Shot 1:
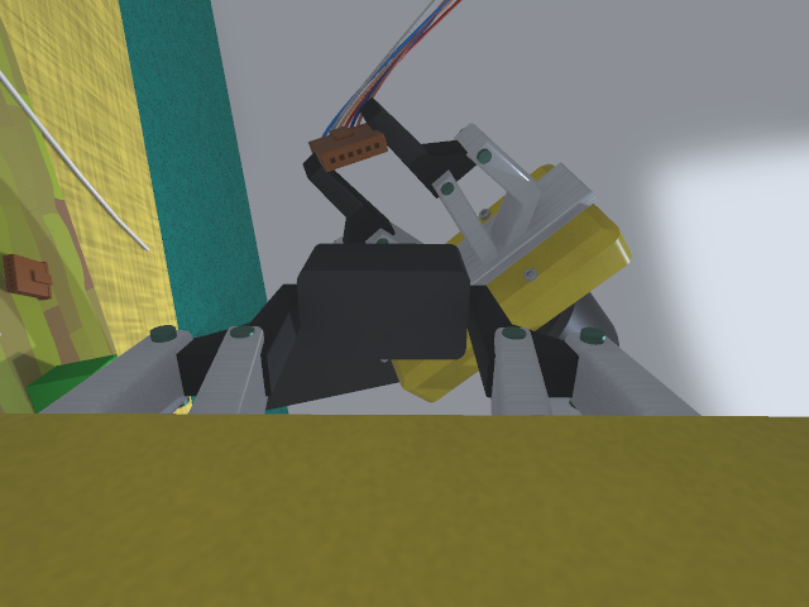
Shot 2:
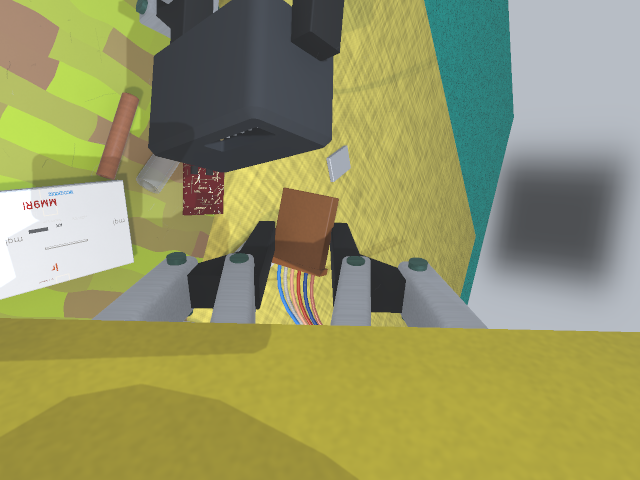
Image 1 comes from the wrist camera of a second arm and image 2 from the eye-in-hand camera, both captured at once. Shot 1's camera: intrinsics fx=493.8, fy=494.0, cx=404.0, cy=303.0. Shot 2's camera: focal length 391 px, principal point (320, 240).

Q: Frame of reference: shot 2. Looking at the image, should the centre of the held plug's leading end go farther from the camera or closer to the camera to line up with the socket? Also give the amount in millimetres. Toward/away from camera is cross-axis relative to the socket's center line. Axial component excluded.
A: 38.3 mm closer

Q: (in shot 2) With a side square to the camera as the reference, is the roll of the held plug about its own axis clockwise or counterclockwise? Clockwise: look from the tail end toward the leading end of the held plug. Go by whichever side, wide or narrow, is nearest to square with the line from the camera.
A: counterclockwise

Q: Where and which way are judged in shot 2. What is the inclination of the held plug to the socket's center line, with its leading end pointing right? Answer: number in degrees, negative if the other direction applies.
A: 8.7

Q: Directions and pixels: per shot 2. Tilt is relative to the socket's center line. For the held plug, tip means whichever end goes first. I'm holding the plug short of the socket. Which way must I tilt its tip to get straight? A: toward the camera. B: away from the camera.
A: B

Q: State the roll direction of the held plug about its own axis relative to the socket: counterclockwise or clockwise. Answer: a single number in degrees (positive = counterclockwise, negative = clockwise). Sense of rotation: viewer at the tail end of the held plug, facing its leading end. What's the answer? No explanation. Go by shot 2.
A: -16.3

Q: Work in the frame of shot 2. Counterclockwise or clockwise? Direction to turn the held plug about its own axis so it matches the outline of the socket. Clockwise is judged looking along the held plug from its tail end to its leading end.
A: counterclockwise

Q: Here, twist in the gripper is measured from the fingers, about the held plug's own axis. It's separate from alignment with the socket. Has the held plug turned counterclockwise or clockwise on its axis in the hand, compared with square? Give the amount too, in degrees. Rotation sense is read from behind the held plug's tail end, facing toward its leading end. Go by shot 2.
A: 26.0° counterclockwise

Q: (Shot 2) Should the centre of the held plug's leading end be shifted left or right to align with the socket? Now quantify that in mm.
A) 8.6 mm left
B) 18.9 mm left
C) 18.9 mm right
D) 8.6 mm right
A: B
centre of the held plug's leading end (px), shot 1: (355, 153)
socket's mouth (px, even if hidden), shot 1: (409, 295)
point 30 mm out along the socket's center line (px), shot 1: (408, 263)
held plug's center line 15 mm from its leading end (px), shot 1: (345, 145)
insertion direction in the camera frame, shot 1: [0.00, 0.39, -0.92]
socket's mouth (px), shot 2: (238, 140)
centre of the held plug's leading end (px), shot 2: (310, 192)
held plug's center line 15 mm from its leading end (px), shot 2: (301, 238)
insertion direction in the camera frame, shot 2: [0.02, -1.00, 0.09]
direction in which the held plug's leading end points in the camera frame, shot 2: [0.20, -0.97, -0.12]
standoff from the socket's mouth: 2.5 mm
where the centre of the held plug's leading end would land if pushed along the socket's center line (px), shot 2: (311, 184)
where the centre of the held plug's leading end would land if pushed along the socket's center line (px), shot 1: (354, 154)

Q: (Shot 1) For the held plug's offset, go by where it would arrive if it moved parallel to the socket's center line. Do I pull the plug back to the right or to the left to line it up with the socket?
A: right

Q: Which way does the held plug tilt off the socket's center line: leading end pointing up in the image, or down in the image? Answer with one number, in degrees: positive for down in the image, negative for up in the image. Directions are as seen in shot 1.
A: 2.4

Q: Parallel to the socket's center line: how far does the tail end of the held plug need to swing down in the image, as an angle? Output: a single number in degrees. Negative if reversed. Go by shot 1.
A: 2.4
